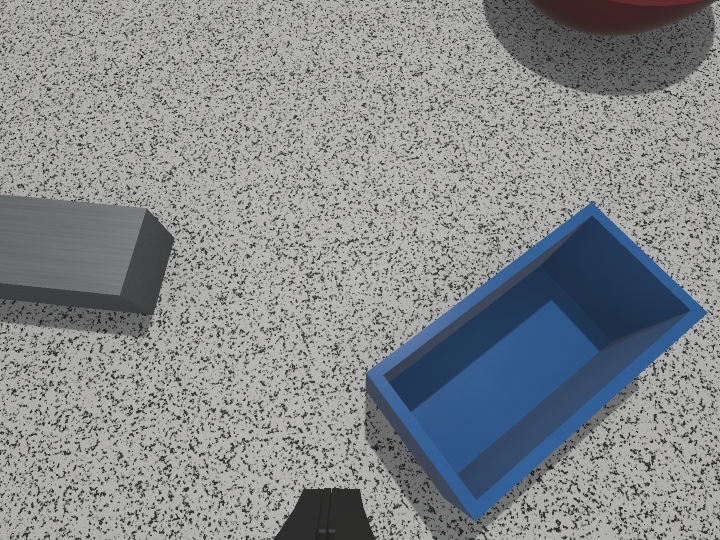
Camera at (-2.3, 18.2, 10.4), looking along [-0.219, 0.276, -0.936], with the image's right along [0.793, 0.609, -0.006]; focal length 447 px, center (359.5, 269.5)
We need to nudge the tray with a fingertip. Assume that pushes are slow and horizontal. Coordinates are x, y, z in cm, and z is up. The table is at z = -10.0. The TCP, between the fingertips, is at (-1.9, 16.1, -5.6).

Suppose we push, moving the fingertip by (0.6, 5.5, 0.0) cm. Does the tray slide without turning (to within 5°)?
No.

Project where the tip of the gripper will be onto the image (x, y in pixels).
(442, 376)
